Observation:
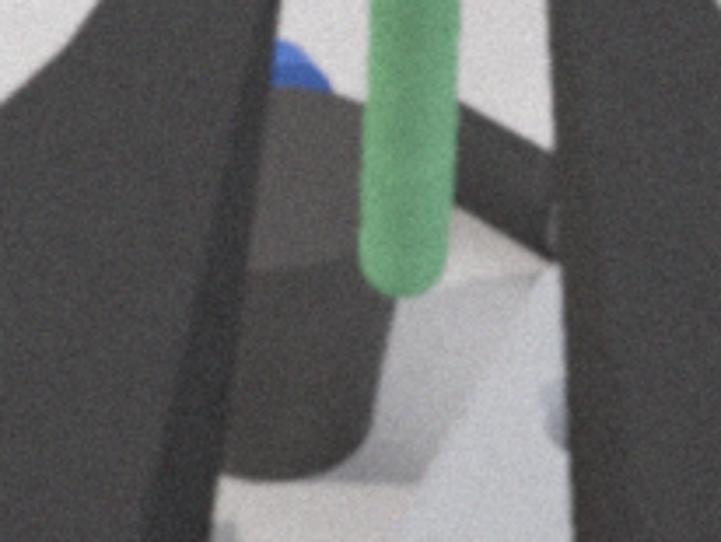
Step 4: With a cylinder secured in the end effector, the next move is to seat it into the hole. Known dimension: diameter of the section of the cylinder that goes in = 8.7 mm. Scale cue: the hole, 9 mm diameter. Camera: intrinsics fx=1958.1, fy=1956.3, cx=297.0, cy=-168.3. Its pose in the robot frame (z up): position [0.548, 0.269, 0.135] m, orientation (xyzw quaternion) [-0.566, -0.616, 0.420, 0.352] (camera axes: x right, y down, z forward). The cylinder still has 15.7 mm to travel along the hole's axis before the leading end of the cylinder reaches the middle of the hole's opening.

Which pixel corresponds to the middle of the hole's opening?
[588, 427]

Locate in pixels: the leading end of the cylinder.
[403, 287]

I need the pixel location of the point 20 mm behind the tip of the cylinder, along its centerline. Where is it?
[410, 123]

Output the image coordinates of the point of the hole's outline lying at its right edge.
[633, 429]

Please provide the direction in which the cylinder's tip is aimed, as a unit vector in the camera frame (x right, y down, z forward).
[-0.01, 0.89, 0.45]

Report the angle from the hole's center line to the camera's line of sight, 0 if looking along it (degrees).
49.6 deg

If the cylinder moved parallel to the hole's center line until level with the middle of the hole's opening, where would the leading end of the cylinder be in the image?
[406, 412]

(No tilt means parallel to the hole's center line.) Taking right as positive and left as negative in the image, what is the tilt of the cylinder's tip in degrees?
-3.2°

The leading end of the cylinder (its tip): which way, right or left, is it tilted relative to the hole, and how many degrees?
Left, 3.2°

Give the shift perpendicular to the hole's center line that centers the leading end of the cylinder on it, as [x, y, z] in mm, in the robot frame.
[1.2, 18.7, 0.0]

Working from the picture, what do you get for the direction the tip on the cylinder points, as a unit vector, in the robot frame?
[-0.05, -0.06, -1.00]

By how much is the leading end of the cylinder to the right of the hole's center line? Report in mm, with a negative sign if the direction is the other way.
-18.6

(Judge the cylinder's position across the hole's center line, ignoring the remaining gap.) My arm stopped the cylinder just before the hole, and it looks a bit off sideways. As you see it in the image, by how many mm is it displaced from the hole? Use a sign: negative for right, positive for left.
+18.6 mm

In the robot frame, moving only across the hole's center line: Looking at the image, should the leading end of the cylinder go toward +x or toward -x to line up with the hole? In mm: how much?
+x, 1.2 mm

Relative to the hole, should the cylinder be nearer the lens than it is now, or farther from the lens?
Nearer

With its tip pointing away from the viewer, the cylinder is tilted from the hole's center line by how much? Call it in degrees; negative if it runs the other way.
2.9

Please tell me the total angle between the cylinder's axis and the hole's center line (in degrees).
4.3 deg
